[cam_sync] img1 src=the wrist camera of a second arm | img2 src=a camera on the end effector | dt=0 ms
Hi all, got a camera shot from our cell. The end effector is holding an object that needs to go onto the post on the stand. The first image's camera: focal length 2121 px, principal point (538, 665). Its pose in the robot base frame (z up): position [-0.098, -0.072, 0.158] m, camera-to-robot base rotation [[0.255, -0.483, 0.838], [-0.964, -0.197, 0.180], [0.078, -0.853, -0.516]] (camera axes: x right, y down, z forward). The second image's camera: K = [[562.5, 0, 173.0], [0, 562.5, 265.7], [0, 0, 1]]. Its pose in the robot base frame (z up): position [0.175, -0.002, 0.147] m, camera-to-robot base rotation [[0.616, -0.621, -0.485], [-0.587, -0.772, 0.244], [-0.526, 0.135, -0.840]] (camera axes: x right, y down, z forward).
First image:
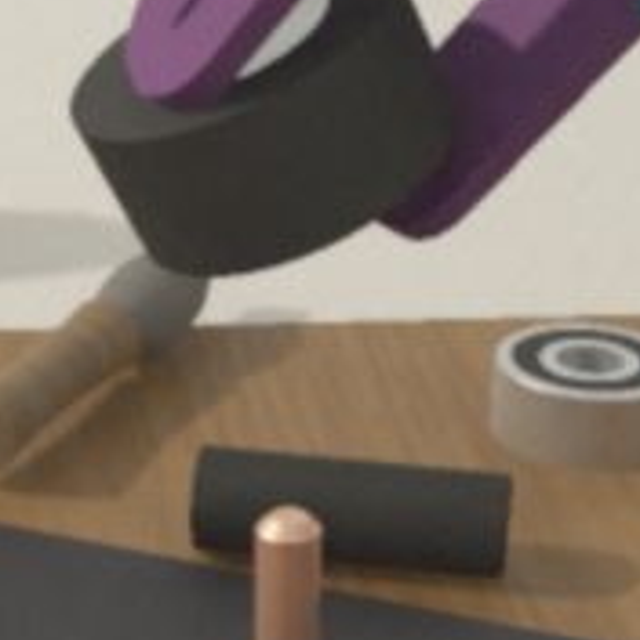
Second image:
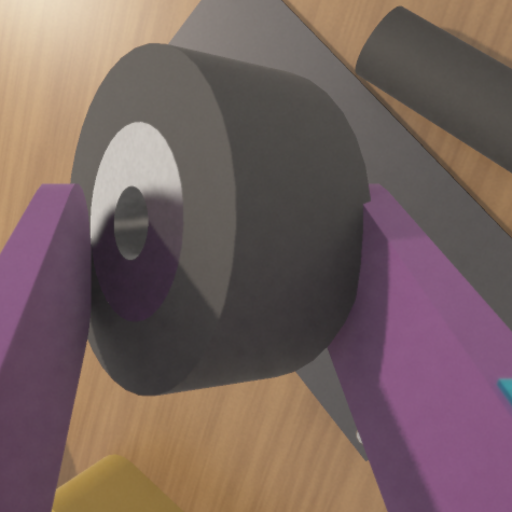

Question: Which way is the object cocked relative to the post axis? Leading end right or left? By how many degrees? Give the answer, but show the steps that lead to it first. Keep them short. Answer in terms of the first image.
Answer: Leading end at (301, 177)
10 mm back along its center line: (267, 108)
If it were straight, that would be at (303, 98)
The difference has a component of 35.7 px left
At about 8.25 px/mm, that's 35.7 / 8.25 = 4.3 mm
Its rear end leans asin(4.3 / 10) = 25° that way, so its leading end points right
So: 25° right
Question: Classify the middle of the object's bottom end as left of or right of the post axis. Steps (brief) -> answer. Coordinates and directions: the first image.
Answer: Leading end at (301, 177), post at (289, 516)
Gap along the axis ≈ 40.2 mm
Pushed straight on, it lands at (295, 466)
Its miss has a component of 5.5 px right
Scale that way ≈ 7.65 px/mm
Offset = 5.5 / 7.65 = 0.7 mm
So: right
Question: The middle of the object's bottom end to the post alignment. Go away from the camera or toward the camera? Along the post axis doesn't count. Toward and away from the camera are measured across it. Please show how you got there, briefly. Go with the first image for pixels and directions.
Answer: The first image: leading end at (301, 177), post at (289, 516)
The second image: leading end at (252, 226), post at (295, 271)
Let g be the gap along the axis, d the offset away from the first image's camera, and s the offset to the right in the first image
s ≈ 0.7 mm
In the first image it looks 42.5 mm out along the axis: 0.89 g + 0.46 d = 42.5
In the second image it looks 3.1 mm out along the axis: 0.36 g - 0.74 d - 0.56 s = 3.1
Solving: g = 40.1 mm, d = 14.8 mm
So: toward
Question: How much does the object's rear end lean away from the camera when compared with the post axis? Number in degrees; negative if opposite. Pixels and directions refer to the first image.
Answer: -9
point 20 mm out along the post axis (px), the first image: (292, 373)
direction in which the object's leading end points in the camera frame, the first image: [0.35, 0.70, 0.63]
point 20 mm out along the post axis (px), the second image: (258, 286)
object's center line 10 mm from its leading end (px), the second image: (195, 225)
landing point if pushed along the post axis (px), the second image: (332, 212)
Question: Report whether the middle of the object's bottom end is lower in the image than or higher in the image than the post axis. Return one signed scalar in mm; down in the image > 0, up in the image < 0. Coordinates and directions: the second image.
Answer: -9.7
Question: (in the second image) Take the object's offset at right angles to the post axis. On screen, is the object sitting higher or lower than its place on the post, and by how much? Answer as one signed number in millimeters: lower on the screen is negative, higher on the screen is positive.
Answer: +9.7 mm
